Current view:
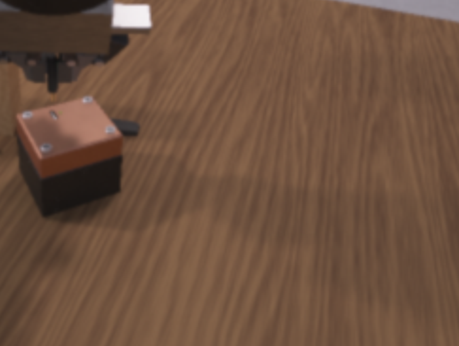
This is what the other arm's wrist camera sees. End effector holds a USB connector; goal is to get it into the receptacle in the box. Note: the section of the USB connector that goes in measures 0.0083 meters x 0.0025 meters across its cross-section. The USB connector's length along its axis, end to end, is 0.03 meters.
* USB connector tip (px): (53,97)
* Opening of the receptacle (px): (53,114)
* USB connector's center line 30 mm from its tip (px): (51,53)
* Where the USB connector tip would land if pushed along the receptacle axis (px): (54,115)
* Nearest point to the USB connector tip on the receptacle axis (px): (53,97)
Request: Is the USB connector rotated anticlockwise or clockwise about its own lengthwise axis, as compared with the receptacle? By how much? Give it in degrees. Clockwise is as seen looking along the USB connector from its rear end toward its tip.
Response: Hard to tell from this view: somewhere between 46° clockwise and 7° anticlockwise. A closer look or another angle would help.
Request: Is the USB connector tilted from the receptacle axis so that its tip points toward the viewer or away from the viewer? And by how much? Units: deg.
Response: Toward, 3°
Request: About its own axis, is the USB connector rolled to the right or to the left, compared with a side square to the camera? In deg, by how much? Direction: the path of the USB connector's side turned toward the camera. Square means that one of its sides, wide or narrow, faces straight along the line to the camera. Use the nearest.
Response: Hard to tell from this view: somewhere between 43° left and 11° right. A closer look or another angle would help.
